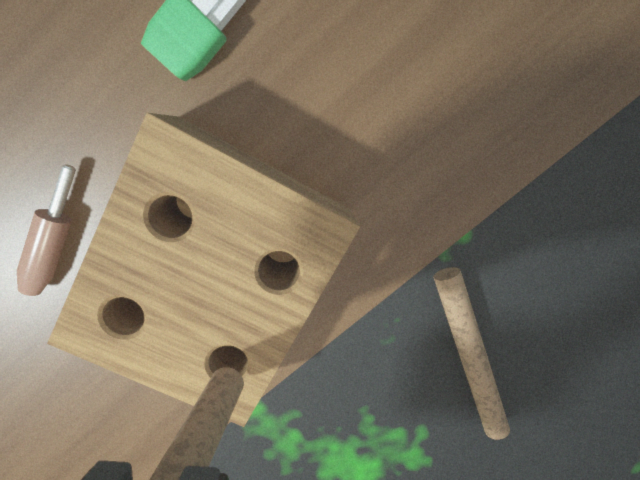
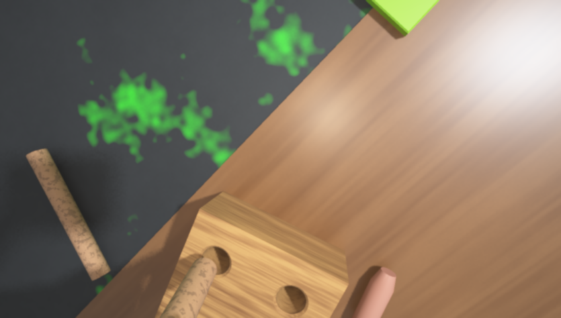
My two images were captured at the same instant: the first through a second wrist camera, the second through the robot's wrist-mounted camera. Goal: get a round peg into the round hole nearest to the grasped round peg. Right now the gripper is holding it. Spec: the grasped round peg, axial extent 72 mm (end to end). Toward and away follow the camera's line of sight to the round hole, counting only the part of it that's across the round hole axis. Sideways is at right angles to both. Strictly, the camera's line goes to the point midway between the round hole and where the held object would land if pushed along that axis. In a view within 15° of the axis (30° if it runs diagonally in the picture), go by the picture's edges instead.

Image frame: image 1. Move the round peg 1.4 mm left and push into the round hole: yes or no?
No. Swing the round peg's rear end 7° right, pivoting on its tip. Then make that move, and guide it straight in.
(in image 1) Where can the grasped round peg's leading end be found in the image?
(227, 382)
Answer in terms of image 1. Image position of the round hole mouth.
(227, 364)
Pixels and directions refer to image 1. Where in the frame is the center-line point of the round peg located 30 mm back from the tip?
(189, 456)
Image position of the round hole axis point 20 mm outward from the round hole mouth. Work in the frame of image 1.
(214, 406)
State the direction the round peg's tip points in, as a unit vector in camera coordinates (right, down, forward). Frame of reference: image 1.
[0.06, -0.20, 0.98]
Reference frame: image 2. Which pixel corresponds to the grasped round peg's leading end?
(204, 269)
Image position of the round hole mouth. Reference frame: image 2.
(214, 262)
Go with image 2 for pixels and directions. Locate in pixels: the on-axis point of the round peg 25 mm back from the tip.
(181, 312)
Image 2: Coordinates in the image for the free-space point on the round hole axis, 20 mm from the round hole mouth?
(194, 288)
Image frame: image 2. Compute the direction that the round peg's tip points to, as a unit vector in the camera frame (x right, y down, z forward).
[0.06, -0.20, 0.98]
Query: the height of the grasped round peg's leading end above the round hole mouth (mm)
7.9 mm
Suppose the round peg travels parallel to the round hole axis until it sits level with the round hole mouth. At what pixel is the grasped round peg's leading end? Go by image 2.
(211, 259)
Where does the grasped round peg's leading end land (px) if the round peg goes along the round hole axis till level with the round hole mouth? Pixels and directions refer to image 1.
(231, 367)
